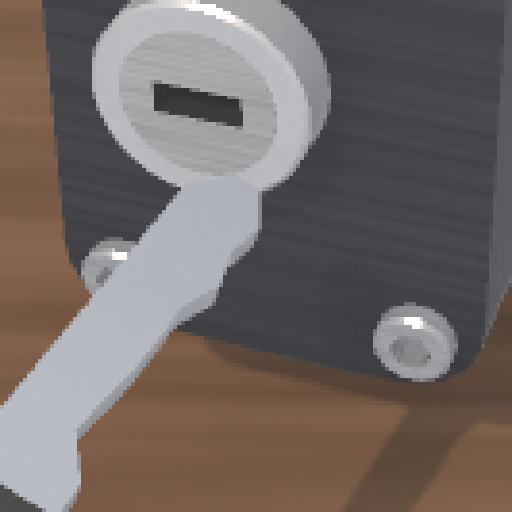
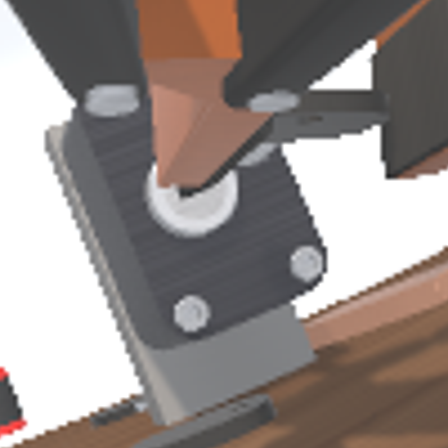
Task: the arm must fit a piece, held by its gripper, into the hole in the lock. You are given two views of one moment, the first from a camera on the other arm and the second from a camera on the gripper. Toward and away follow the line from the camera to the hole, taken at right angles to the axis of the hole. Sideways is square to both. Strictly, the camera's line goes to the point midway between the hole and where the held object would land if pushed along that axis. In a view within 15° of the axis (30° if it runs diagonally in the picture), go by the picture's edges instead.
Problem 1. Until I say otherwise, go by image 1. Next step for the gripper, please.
Tilt the piece's tail end 3 degrees right and 6 degrees to the near side, pivoting on its tip. Roll it 20 degrees counterclockwise, as seen from its tail end. Shift the piece 6.3 mm left and 4.0 mm to the far side. Then guide it straight in.
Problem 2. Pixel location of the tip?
x=243, y=192
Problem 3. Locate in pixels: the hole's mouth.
x=197, y=104
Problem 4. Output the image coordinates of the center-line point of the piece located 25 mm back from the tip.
x=49, y=440
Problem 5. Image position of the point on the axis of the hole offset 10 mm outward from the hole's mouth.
x=141, y=179
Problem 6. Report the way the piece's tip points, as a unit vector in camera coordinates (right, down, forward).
[0.39, -0.56, 0.74]
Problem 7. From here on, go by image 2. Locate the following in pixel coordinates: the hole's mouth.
x=194, y=187
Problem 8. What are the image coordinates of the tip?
x=240, y=159
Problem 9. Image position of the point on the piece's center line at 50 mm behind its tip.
x=307, y=108
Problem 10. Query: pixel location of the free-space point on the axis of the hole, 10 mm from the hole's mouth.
x=206, y=175
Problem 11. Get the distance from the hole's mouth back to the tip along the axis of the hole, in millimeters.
9.5 mm
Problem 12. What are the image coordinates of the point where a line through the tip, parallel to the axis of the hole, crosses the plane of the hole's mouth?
x=227, y=171
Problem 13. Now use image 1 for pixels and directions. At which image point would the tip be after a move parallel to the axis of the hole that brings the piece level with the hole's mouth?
x=291, y=119
